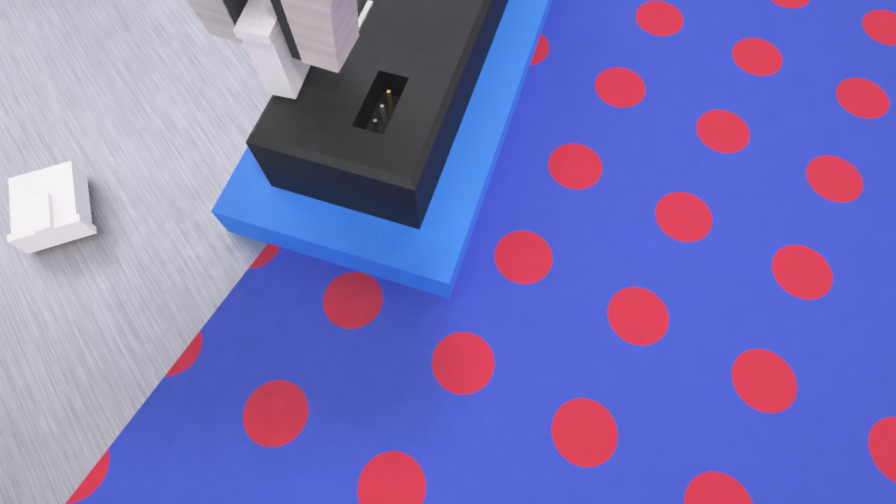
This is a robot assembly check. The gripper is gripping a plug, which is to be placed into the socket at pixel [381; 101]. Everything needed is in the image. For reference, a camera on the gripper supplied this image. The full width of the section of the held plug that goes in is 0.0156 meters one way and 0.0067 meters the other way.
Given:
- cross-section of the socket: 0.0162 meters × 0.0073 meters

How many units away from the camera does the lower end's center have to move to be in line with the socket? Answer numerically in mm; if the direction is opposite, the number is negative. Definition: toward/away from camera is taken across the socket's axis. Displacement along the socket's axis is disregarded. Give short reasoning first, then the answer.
Lower end at (293, 70), socket at (381, 101)
Gap along the axis ≈ 0.3 mm
Pushed straight in, it lands at (294, 71)
Its miss has a component of 49.9 px further from the camera
Scale that way ≈ 3.53 px/mm
Offset = 49.9 / 3.53 = 14.1 mm
Answer: -14.1
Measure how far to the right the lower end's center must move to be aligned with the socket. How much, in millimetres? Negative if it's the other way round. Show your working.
Lower end at (293, 70), socket at (381, 101)
Gap along the axis ≈ 0.3 mm
Pushed straight in, it lands at (294, 71)
Its miss has a component of 75.2 px to the left
Scale that way ≈ 4.5 px/mm
Offset = 75.2 / 4.5 = 16.7 mm
Answer: 16.7
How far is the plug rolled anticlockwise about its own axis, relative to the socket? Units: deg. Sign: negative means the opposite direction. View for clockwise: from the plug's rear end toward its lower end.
5
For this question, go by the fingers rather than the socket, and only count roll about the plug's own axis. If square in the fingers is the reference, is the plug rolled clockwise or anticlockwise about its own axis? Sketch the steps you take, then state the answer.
Across its lower end, its midline runs from (280, 67) to (307, 72)
Square in the fingers, that would run from (280, 66) to (307, 74)
So it's rolled about 7° anticlockwise
Answer: Anticlockwise
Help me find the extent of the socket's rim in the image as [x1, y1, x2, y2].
[351, 70, 409, 134]
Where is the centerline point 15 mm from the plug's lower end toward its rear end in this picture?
(273, 18)
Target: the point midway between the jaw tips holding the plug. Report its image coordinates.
(283, 34)
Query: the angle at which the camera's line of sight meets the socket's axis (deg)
40°
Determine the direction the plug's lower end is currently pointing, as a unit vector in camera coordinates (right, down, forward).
[0.01, 0.40, 0.92]
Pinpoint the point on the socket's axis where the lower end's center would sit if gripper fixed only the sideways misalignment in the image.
(380, 100)
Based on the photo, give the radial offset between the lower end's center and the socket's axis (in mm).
21.9 mm
